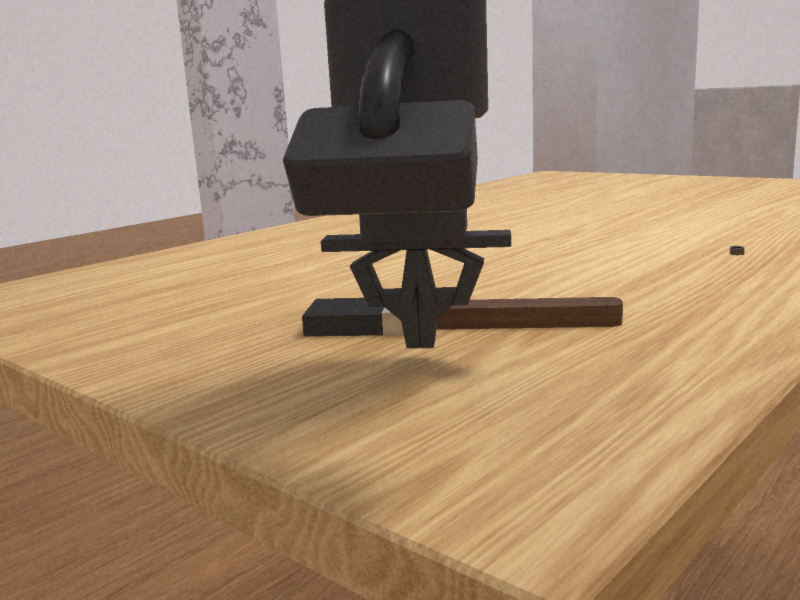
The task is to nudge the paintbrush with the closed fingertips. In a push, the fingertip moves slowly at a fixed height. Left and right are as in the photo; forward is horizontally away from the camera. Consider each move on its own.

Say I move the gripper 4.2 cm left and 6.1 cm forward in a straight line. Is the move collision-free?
No.

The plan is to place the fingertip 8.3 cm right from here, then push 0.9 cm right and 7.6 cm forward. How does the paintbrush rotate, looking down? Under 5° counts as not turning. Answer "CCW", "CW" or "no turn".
CCW

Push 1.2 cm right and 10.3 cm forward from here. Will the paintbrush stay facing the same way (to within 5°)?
No

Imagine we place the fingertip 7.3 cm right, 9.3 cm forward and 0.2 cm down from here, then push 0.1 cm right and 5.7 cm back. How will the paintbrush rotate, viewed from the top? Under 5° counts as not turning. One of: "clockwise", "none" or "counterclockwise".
clockwise

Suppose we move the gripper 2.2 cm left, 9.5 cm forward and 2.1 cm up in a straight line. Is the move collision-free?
Yes.

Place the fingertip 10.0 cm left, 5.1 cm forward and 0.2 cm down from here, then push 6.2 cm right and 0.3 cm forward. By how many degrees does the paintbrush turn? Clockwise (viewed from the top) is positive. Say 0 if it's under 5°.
0
